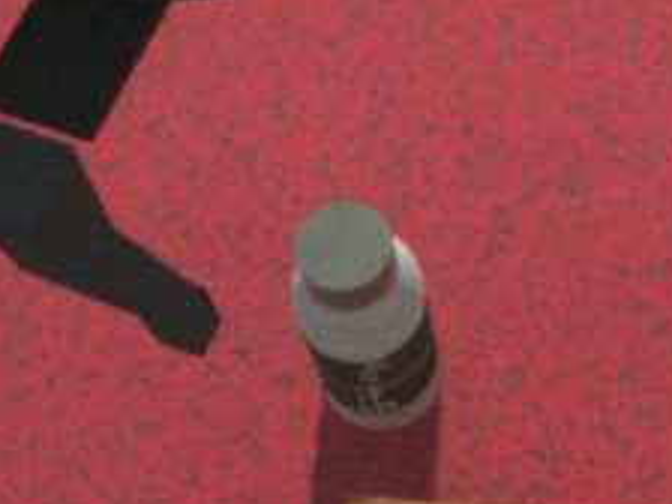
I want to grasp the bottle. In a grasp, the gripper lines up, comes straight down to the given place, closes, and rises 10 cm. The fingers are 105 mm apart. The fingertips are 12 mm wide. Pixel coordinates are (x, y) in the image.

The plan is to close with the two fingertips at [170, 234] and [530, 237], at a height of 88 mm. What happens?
It's held firmly, and lifts cleanly.
